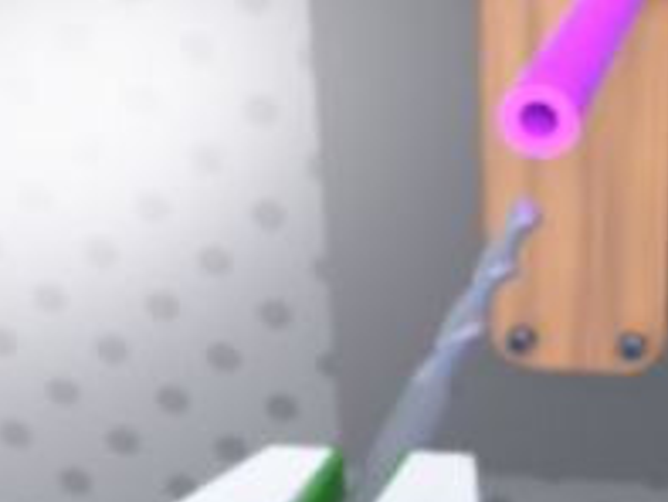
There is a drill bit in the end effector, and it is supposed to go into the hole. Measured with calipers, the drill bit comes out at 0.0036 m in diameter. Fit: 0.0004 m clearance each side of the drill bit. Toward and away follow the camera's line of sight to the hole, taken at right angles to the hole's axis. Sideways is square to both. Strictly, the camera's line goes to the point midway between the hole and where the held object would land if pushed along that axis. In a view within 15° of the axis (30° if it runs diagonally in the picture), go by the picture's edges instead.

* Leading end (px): [529, 210]
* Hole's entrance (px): [538, 119]
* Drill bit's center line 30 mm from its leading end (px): [421, 412]
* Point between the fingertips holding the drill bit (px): [375, 488]
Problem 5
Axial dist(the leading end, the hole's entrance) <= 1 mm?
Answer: No
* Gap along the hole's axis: 7.0 mm
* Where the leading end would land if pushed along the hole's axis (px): [546, 178]
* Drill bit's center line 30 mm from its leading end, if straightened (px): [422, 412]
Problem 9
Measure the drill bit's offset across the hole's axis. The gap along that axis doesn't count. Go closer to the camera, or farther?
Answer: Closer.
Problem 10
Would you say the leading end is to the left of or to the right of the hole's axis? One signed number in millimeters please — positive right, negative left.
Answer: 3.6
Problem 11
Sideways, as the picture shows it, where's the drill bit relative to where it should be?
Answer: Too far right
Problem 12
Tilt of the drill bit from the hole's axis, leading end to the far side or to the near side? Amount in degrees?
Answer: 0°
